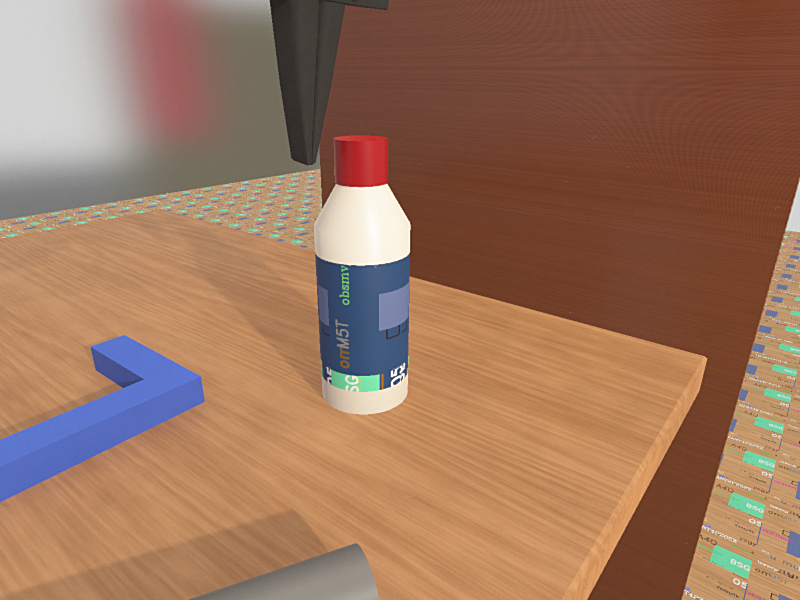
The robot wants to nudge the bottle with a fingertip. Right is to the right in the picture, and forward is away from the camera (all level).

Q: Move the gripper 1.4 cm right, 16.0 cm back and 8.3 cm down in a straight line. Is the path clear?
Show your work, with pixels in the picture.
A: Path of the gripper's tip: (303, 162) to (278, 549)
Height above the table: 14.0 cm to 5.7 cm
Nothing is in the way.
Answer: Yes.
